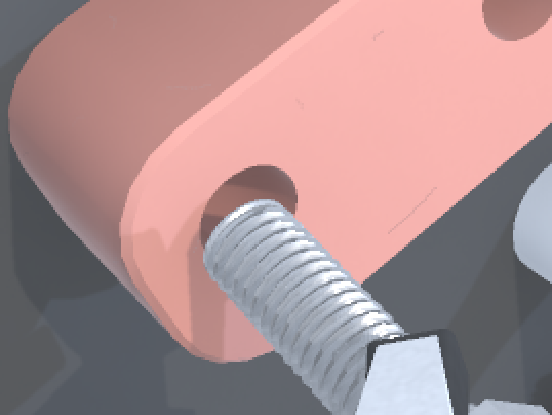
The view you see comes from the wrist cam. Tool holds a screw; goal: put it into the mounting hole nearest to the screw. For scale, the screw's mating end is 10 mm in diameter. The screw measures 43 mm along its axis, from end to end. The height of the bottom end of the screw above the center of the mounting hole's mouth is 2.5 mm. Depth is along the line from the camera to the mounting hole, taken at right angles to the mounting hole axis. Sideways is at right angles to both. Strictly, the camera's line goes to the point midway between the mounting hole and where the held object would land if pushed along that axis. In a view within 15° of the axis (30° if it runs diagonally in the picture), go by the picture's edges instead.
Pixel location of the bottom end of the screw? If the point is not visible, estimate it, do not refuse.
[244, 238]
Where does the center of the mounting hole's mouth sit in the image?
[249, 215]
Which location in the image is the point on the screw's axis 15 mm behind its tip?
[333, 334]
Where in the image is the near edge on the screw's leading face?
[221, 218]
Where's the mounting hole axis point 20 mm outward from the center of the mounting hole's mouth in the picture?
[364, 319]
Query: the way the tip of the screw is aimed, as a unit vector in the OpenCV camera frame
[-0.62, -0.56, 0.56]
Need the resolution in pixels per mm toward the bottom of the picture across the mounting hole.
10.3
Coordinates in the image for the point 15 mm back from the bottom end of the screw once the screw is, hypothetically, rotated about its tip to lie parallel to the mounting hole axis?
[329, 316]
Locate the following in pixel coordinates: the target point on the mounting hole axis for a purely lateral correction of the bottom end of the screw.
[262, 227]
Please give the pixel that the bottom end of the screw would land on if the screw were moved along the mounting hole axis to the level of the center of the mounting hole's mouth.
[231, 225]
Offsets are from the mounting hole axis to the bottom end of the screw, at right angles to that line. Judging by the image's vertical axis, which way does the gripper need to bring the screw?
Up
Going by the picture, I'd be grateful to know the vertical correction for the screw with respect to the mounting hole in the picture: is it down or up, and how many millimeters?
Up, 1.9 mm
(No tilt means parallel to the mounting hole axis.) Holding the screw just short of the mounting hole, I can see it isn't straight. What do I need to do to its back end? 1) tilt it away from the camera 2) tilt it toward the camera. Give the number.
2
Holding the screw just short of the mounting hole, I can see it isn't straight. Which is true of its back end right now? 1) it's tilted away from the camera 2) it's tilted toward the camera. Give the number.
1
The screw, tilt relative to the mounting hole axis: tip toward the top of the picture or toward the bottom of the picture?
up
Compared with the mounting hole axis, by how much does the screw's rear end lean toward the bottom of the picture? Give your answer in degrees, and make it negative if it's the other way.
3.7
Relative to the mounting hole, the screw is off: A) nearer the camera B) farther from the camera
A
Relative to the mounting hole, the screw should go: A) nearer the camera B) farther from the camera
B
